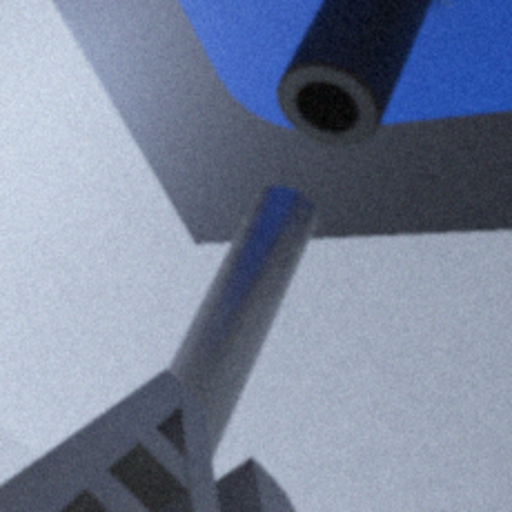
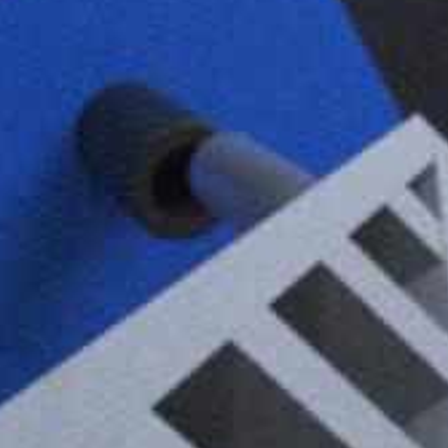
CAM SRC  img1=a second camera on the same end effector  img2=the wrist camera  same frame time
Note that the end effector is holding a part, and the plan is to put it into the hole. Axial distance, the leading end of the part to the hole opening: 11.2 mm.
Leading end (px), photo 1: (287, 206)
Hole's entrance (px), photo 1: (326, 107)
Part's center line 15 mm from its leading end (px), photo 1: (232, 322)
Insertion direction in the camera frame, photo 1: [0.40, -0.61, 0.68]
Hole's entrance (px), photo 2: (186, 182)
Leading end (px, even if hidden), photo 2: (224, 169)
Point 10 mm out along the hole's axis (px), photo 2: (219, 208)
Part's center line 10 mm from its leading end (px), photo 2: (262, 196)
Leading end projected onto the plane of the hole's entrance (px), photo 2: (187, 142)
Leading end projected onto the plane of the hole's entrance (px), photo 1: (322, 132)
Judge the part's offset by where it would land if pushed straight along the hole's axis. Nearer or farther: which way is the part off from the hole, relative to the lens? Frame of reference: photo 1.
Farther
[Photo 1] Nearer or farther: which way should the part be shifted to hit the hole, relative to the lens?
Nearer
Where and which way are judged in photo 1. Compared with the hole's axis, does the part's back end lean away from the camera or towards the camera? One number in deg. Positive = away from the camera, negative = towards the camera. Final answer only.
0.0
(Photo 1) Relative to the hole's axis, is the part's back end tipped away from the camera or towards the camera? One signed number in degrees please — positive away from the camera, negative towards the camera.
0.0
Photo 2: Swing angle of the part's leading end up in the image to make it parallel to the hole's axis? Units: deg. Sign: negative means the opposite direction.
0.0
